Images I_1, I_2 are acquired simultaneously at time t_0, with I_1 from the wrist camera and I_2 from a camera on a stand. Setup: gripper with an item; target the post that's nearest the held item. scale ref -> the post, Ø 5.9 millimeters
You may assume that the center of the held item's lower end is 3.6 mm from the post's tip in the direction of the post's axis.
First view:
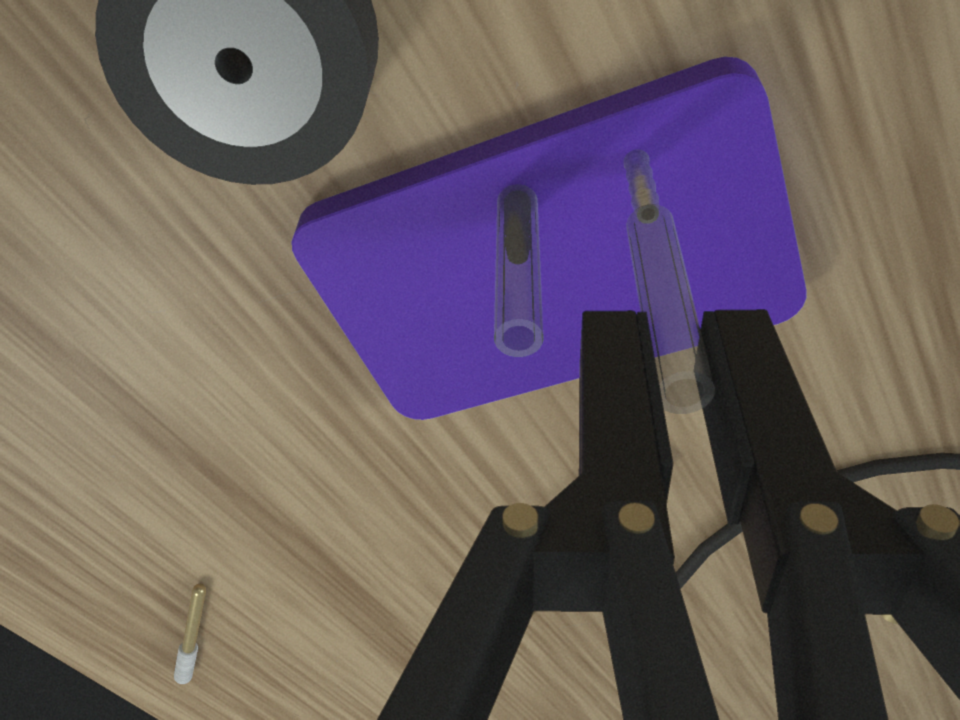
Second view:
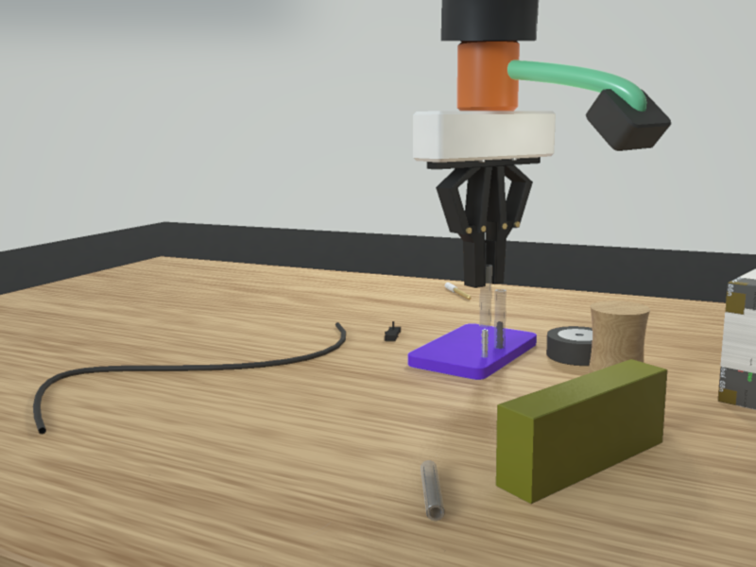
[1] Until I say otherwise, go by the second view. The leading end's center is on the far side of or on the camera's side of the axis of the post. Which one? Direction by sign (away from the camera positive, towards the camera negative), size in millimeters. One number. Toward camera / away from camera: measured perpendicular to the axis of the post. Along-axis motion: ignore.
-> +0.1
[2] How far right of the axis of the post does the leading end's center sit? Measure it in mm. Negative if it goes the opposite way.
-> +0.1
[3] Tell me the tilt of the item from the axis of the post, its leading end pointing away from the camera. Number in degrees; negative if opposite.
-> 0
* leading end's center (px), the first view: [649, 223]
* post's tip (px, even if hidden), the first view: [648, 214]
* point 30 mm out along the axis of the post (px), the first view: [667, 302]
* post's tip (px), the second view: [485, 330]
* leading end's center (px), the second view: [485, 326]
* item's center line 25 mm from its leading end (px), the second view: [485, 296]
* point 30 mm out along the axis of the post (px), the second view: [485, 294]
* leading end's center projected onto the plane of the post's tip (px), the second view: [485, 330]
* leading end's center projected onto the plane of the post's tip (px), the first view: [647, 214]
